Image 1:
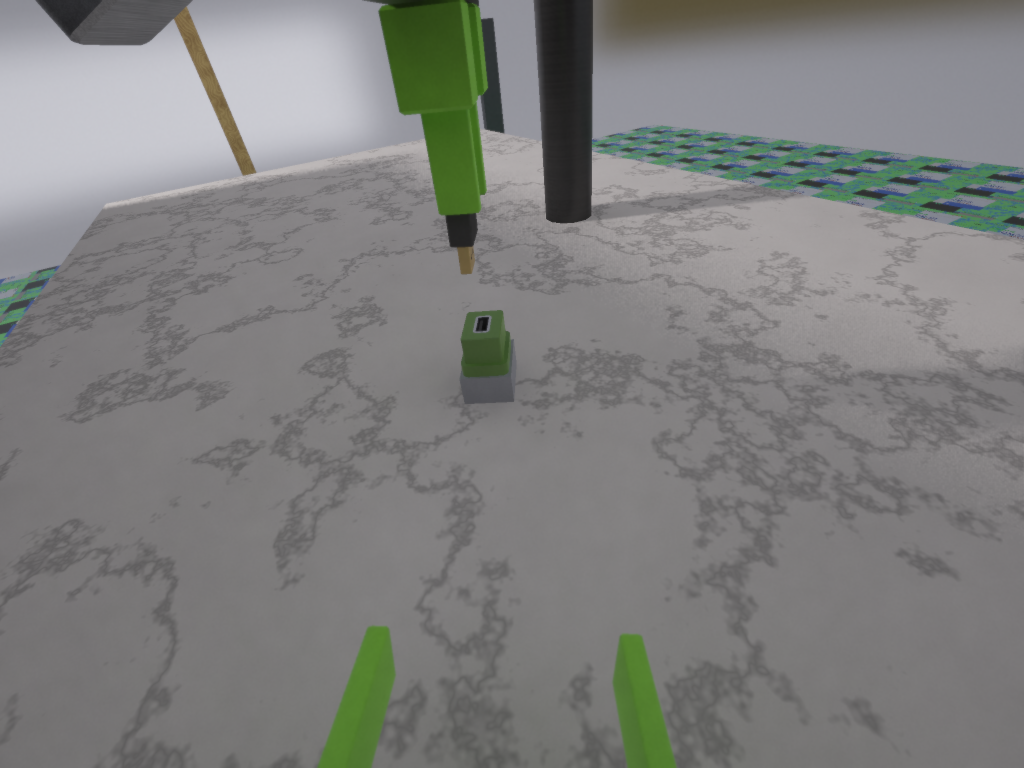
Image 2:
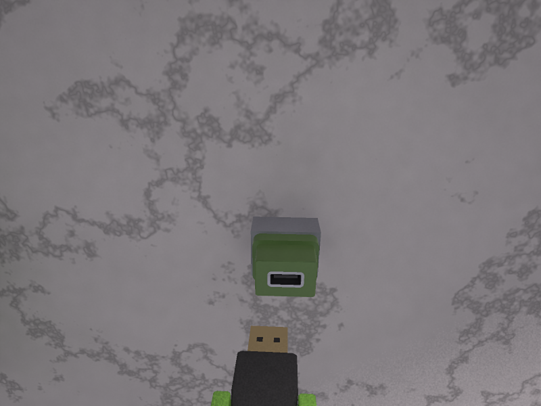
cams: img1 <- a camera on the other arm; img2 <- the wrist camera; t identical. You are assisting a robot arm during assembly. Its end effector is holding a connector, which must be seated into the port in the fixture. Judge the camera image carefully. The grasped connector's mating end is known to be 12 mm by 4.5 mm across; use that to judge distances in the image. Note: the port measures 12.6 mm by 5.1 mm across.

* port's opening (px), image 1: (482, 324)
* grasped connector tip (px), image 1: (468, 267)
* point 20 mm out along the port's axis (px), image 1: (475, 283)
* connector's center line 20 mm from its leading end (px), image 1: (461, 218)
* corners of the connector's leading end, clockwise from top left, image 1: (464, 261), (475, 261), (472, 274), (460, 274)
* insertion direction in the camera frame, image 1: [0.10, 0.78, 0.62]
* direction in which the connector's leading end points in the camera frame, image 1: [0.06, 0.77, 0.63]
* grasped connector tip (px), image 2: (269, 330)
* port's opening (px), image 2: (285, 279)
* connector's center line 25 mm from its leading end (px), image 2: (264, 404)
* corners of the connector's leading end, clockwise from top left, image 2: (250, 325), (287, 326), (287, 336), (250, 335)
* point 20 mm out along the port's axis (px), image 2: (286, 313)
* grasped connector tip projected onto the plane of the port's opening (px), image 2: (271, 277)
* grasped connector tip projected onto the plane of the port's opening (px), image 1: (478, 331)

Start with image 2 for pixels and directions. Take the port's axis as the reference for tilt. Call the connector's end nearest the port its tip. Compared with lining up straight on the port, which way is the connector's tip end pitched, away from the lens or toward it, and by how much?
Toward the lens, 2°

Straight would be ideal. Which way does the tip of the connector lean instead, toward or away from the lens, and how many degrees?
Toward the lens, 2°

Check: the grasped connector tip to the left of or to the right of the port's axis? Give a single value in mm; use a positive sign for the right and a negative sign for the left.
-5.9

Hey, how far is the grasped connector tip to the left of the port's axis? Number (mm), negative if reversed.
+5.9

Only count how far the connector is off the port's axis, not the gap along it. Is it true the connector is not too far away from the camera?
Yes

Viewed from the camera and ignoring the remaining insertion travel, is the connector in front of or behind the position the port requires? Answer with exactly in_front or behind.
in_front

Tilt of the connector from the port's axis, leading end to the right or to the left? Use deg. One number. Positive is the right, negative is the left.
+1
